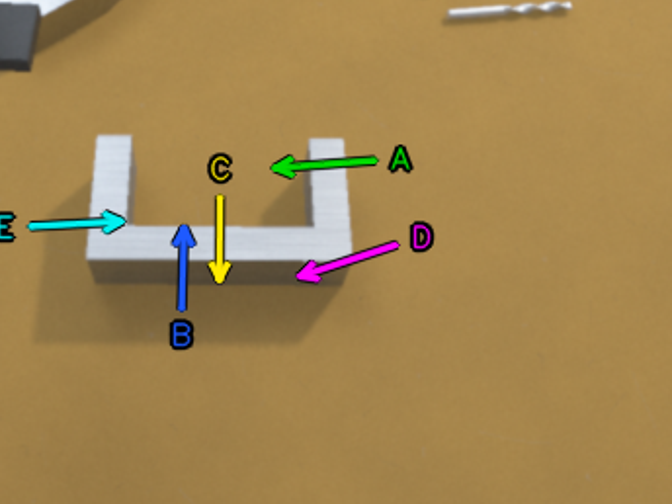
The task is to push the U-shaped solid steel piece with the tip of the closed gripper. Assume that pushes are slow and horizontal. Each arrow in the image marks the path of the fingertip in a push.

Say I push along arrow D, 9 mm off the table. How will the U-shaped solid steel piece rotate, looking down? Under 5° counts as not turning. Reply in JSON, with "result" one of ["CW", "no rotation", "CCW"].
{"result": "CW"}
